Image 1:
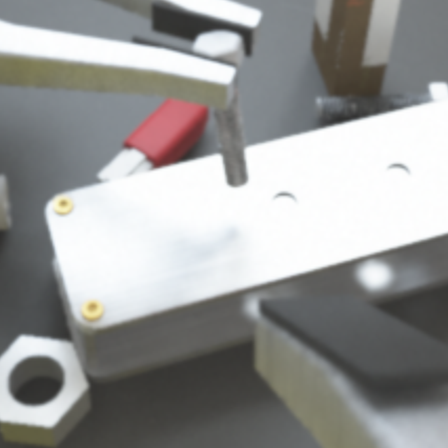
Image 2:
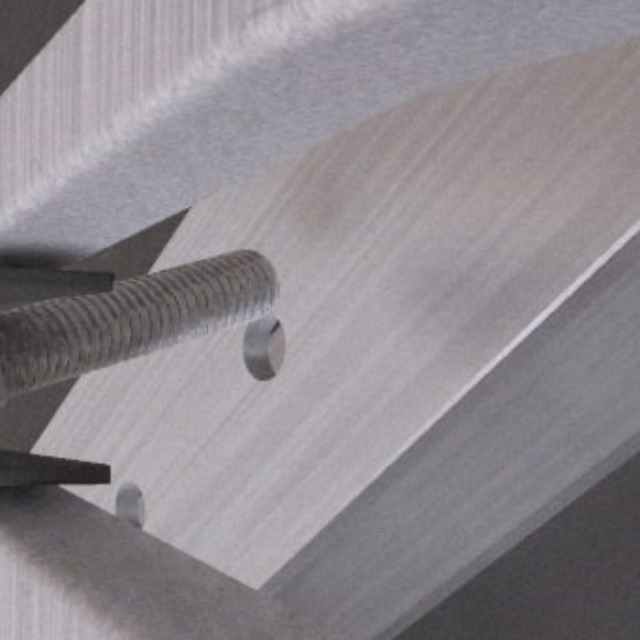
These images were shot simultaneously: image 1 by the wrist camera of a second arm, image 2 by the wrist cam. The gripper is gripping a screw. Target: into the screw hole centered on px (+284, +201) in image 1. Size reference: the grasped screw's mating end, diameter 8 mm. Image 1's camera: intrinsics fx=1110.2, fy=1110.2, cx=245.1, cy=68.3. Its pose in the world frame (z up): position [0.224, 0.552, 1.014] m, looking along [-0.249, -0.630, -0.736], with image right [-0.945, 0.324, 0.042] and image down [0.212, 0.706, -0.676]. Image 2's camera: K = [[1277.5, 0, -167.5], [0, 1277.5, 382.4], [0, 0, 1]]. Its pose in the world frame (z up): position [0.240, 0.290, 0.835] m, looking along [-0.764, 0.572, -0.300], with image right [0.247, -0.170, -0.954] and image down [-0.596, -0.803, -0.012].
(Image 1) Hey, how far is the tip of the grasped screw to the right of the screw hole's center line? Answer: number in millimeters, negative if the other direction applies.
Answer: -15
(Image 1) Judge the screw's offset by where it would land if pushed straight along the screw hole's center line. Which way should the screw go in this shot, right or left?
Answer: It should go right.
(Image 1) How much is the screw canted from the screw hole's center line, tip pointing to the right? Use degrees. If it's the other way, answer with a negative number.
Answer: 11
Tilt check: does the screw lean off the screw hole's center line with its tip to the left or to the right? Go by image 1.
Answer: right
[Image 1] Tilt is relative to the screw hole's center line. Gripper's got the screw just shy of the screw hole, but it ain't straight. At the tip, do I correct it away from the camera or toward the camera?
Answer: Away
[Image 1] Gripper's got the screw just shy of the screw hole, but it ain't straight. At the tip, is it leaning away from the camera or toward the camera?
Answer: Toward
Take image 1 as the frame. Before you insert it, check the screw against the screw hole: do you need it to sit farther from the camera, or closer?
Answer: Farther
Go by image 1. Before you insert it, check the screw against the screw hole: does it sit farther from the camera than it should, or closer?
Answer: Closer
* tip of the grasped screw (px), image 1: (237, 181)
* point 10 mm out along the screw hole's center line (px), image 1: (287, 181)
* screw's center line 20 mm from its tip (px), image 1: (229, 124)
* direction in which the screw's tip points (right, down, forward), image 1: [0.12, 0.86, 0.49]
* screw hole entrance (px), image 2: (263, 346)
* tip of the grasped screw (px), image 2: (251, 284)
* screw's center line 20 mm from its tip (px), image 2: (118, 322)
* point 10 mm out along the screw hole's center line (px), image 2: (191, 344)
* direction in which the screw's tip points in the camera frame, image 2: [0.83, -0.23, 0.51]
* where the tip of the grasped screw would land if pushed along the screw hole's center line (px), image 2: (340, 287)
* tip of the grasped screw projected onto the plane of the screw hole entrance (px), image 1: (236, 204)
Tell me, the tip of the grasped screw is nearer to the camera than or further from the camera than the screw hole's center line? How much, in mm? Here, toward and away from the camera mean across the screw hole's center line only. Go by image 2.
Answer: 13 mm nearer
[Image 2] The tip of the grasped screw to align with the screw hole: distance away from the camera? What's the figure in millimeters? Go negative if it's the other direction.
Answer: 13
